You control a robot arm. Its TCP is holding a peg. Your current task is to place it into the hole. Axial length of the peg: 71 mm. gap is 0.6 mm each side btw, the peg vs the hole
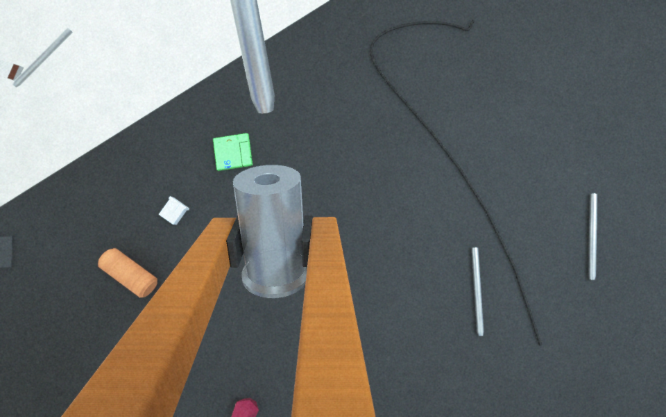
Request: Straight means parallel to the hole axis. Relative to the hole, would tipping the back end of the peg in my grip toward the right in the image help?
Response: Yes
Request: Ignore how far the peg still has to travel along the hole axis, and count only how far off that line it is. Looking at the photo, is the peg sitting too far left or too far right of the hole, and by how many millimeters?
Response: Too far right, 1.3 mm
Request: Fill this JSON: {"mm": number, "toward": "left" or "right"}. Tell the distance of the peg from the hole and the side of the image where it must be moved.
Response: {"mm": 1.3, "toward": "left"}
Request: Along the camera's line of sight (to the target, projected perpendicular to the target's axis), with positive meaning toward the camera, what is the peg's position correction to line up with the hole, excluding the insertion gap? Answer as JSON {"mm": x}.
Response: {"mm": -2.6}
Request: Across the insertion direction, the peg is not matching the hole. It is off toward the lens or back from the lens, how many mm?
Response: Toward the lens, 2.6 mm.
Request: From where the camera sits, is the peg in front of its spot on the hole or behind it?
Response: in front
